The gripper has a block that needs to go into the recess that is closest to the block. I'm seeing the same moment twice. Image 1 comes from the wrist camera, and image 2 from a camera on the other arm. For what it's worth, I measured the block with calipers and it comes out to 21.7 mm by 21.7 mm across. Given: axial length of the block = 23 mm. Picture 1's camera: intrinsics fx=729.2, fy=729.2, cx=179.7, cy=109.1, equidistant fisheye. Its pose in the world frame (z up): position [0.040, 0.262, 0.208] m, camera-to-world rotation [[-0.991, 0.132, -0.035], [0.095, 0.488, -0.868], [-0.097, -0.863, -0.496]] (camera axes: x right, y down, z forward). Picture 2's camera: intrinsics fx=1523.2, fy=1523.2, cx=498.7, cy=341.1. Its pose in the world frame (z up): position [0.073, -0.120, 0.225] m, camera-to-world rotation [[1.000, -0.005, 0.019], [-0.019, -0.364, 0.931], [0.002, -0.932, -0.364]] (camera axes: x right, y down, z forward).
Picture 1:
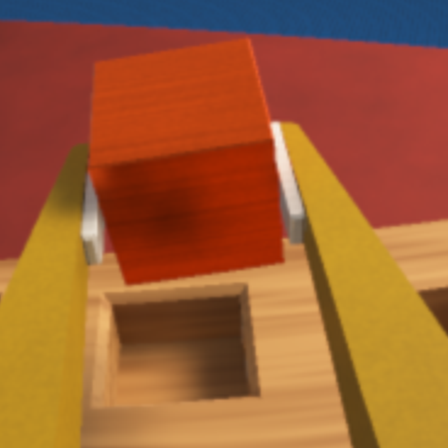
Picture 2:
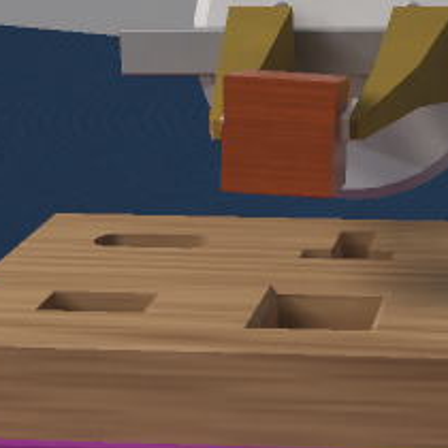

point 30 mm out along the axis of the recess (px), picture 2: [314, 166]
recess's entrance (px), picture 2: [320, 307]
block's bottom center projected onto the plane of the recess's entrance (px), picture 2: [291, 307]
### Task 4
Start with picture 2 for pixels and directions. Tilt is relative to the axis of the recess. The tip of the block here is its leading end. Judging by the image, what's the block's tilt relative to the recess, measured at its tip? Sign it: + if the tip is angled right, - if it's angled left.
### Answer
-5°
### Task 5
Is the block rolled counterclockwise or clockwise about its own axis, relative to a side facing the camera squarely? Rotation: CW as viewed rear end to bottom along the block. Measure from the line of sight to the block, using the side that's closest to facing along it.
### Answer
clockwise
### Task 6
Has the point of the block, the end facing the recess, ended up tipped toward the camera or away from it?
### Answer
Toward the camera
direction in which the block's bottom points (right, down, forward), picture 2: [-0.06, 0.97, 0.23]
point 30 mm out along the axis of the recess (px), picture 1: [152, 200]
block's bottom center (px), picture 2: [285, 188]
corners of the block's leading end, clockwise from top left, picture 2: [220, 191], [242, 178], [345, 185], [331, 199]
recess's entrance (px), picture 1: [174, 342]
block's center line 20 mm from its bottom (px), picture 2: [288, 88]
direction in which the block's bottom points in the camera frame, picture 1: [0.15, 0.77, 0.62]
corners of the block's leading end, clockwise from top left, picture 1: [124, 178], [261, 157], [284, 264], [125, 287]
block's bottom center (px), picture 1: [198, 218]
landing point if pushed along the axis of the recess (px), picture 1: [211, 336]
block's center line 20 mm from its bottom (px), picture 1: [178, 112]
